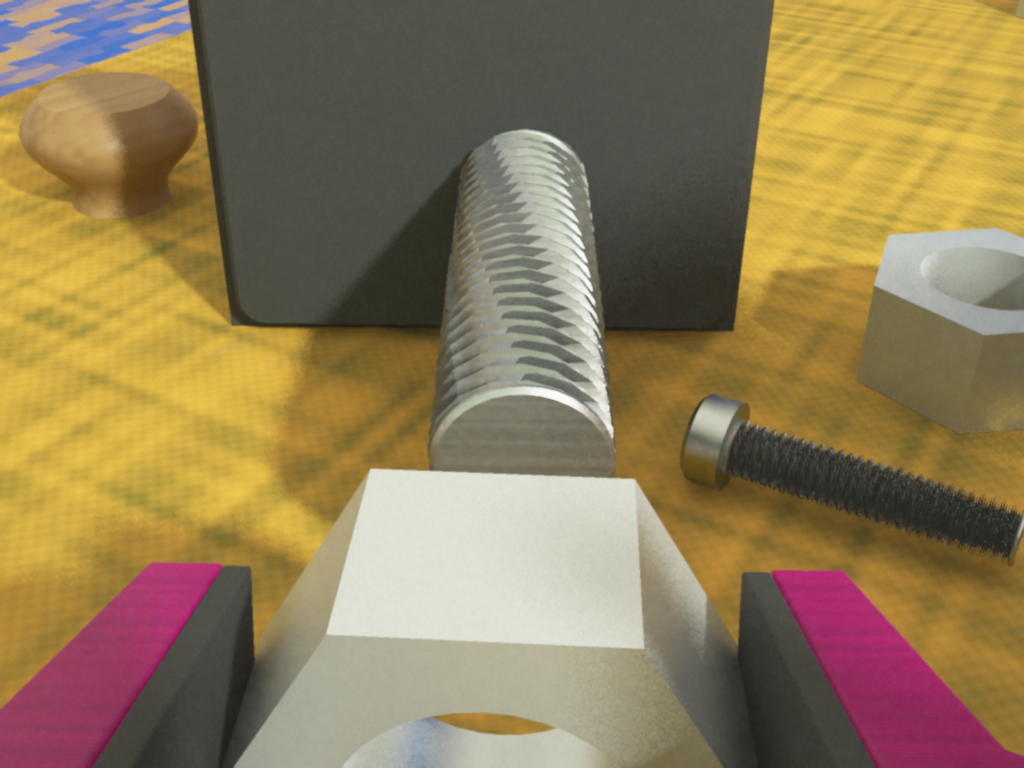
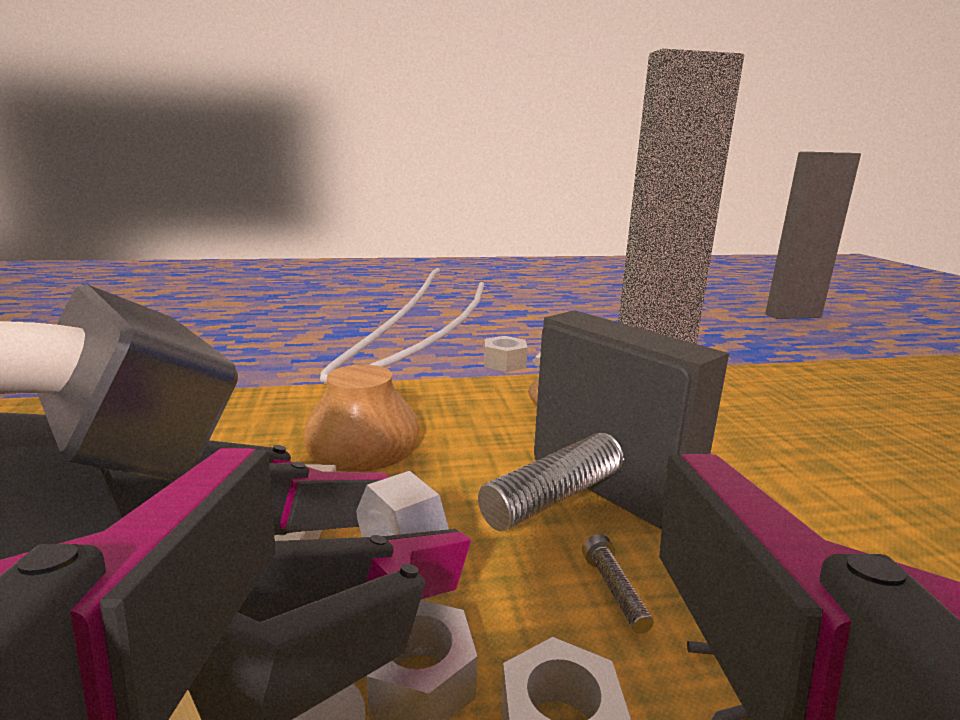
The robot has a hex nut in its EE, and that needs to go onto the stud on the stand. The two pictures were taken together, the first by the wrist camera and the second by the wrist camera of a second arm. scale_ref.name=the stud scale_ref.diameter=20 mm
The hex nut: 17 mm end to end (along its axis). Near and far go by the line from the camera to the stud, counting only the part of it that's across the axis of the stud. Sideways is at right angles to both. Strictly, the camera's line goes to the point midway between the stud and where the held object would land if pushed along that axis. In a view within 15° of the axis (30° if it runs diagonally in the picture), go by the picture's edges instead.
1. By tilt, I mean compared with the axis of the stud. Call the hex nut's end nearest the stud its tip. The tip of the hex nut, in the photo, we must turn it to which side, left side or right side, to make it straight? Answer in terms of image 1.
left
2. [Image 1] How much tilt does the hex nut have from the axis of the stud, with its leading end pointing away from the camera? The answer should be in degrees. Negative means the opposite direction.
+1
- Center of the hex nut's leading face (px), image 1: (501, 641)
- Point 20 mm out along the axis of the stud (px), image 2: (452, 527)
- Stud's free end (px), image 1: (522, 468)
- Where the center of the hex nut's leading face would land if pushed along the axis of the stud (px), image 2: (490, 490)
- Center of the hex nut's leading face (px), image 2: (424, 521)
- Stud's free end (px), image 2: (493, 508)
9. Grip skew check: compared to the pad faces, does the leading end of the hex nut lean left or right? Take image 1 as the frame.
Right
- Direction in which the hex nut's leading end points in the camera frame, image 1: [0.05, -0.52, 0.85]
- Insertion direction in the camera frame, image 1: [0.01, -0.54, 0.84]
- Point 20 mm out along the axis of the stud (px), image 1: (522, 604)
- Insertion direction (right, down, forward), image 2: [0.76, -0.21, 0.61]
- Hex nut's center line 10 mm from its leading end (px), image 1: (492, 741)
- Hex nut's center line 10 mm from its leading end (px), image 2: (399, 531)
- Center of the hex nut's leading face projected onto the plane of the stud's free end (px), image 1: (506, 412)
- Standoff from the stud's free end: 31.6 mm
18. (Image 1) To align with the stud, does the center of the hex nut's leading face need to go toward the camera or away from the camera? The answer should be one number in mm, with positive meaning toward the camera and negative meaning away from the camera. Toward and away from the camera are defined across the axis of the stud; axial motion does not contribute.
-6.9
